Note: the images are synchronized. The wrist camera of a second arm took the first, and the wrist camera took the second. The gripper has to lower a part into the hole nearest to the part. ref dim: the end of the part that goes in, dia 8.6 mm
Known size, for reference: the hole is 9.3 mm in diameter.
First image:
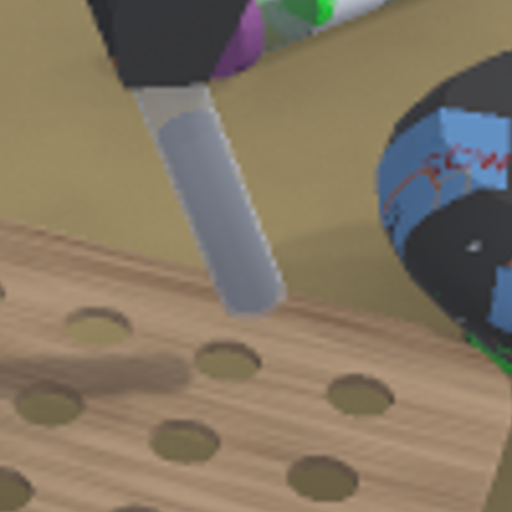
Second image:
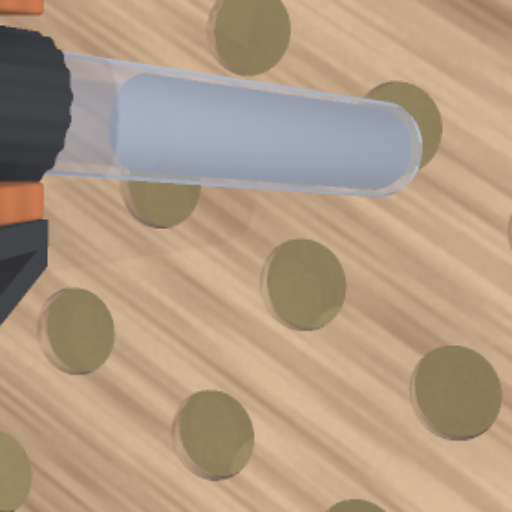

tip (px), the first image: [256, 302]
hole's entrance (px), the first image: [227, 360]
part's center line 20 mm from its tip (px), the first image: [206, 181]
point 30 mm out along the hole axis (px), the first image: [248, 174]
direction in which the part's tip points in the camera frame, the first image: [0.29, 0.79, 0.54]
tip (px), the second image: [388, 150]
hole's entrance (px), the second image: [396, 128]
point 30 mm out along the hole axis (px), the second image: [283, 136]
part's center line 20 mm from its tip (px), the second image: [224, 131]
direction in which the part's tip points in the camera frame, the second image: [0.64, 0.10, 0.77]
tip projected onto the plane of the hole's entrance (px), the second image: [421, 146]
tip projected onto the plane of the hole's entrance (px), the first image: [248, 366]
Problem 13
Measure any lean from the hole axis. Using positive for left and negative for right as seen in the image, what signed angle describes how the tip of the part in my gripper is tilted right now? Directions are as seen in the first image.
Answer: -24°
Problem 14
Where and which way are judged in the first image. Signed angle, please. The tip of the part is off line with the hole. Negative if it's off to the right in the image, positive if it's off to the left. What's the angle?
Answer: -24°
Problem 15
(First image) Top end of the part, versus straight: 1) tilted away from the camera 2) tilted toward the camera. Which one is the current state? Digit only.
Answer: 2
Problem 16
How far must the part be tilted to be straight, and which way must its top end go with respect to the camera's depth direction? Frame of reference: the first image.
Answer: 2 degrees, top end away from the camera
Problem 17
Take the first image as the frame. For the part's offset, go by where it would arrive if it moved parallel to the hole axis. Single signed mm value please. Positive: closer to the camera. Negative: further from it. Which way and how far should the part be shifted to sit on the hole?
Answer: -0.8
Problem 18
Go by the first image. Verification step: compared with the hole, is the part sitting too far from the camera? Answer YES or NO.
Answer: NO
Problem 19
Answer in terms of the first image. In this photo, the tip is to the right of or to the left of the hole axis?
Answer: right
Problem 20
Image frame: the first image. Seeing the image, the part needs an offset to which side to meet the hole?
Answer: The left
